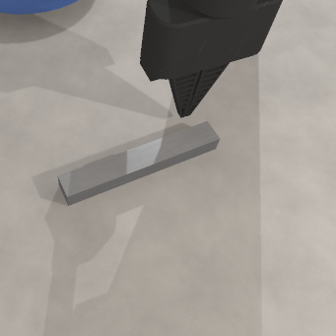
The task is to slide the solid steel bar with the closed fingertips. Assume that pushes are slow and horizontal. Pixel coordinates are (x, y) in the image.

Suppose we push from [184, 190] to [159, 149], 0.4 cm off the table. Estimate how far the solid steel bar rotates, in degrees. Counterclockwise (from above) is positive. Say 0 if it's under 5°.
17

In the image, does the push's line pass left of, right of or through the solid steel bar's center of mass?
Right of it

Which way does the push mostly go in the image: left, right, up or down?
up
